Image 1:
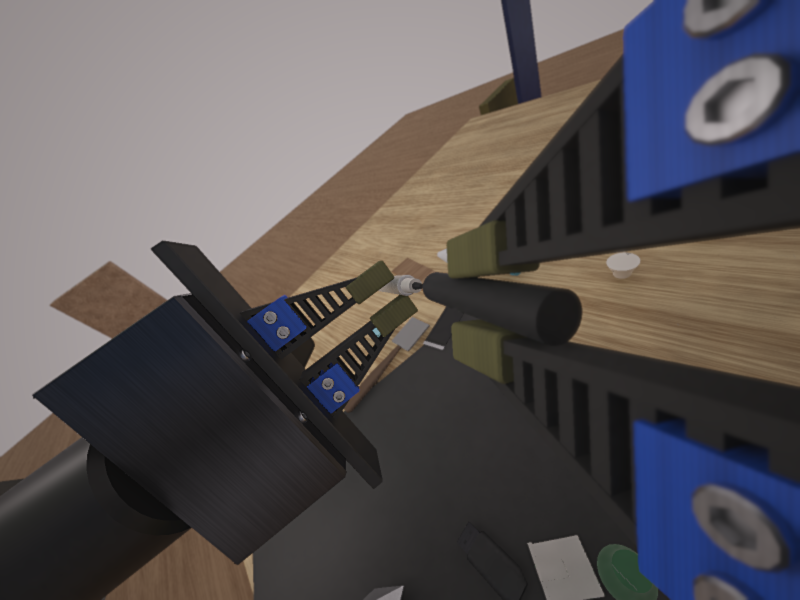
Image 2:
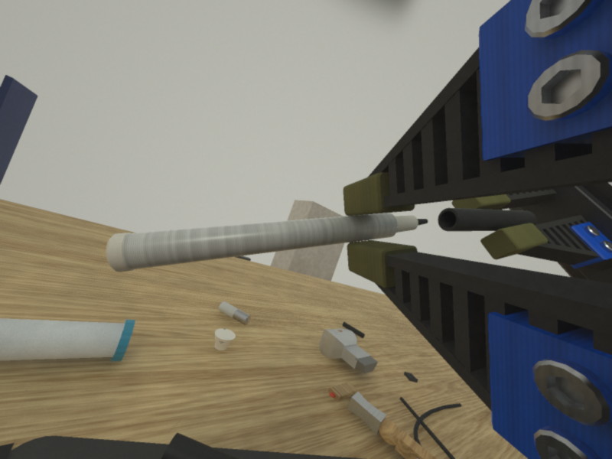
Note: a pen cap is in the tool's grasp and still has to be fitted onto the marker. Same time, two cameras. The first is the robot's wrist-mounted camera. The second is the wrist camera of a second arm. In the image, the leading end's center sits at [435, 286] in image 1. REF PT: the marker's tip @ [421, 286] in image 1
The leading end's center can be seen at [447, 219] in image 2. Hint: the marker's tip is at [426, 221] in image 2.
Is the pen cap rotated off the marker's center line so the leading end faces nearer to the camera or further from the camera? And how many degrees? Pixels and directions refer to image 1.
2° nearer
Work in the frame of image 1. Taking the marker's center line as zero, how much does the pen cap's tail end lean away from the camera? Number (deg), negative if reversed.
2
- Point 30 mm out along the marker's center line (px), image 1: [461, 288]
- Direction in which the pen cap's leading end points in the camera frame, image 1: [-0.30, -0.16, 0.94]
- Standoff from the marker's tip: 12.0 mm
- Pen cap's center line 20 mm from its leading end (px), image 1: [468, 295]
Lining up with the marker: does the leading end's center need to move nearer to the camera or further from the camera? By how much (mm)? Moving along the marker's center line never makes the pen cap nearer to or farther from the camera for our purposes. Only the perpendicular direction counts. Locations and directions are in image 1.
0.4 mm nearer
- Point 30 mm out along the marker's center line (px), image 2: [478, 215]
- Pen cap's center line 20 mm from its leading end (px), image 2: [482, 220]
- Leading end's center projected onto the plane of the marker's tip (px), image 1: [422, 286]
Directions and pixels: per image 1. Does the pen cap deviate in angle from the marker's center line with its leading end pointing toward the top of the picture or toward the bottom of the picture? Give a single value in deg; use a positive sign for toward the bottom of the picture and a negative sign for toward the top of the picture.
-5
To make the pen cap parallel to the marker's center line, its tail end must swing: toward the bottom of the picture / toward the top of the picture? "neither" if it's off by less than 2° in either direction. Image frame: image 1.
Up
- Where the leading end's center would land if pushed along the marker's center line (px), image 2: [425, 221]
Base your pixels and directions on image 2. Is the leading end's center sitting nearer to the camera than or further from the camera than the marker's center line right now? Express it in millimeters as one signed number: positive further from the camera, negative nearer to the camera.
0.3
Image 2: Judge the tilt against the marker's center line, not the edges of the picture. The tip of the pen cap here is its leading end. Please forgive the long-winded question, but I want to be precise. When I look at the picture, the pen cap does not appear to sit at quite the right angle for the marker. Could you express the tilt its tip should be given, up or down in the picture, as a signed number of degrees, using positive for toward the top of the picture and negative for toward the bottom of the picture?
-5°
